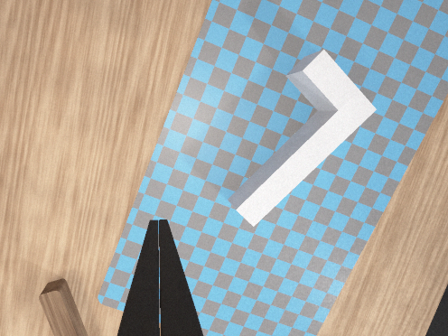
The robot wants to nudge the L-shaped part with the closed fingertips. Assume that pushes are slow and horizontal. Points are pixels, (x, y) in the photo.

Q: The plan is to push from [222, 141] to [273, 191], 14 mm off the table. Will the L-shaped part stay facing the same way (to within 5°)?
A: No.
